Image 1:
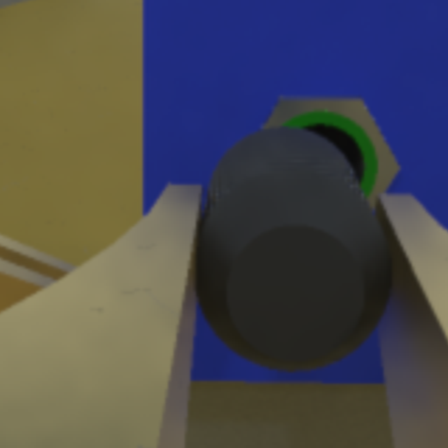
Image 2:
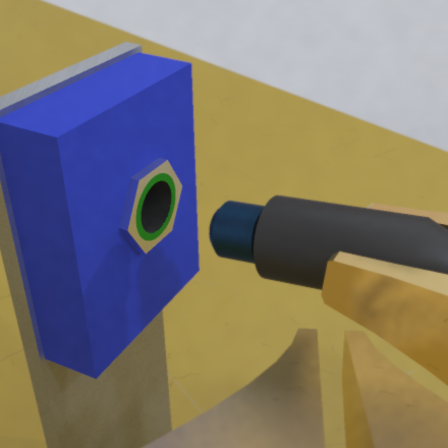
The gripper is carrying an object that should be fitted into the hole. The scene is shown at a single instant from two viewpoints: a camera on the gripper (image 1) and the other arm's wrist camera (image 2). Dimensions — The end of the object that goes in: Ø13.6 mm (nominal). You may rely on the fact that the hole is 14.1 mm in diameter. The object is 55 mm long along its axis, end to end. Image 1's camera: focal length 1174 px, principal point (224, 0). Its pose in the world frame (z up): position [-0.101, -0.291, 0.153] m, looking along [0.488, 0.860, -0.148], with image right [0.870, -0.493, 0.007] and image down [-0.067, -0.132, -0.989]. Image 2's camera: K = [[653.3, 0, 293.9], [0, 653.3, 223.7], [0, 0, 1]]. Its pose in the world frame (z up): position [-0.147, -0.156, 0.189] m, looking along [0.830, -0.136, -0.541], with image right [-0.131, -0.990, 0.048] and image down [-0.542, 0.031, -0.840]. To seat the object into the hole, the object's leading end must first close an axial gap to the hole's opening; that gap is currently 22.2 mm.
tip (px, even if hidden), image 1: (280, 182)
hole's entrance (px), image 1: (320, 166)
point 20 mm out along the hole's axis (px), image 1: (328, 207)
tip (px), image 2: (219, 227)
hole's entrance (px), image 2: (156, 207)
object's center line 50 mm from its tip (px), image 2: (429, 264)
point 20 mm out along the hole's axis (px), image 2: (225, 226)
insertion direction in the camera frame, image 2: [-0.92, -0.25, 0.31]
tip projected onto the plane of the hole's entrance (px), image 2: (140, 204)
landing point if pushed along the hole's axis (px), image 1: (277, 139)
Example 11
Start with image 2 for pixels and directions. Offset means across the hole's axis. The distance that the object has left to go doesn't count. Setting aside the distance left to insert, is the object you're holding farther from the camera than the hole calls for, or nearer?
Nearer
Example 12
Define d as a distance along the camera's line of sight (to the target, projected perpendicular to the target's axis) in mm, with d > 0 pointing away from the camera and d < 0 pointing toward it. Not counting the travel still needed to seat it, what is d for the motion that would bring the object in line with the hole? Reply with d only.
8.0
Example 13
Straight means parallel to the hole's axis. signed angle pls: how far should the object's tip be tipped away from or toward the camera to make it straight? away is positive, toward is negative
-4°
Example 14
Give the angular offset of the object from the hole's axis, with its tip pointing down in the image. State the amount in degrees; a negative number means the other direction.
6
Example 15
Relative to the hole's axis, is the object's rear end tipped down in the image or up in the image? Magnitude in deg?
up, 6°
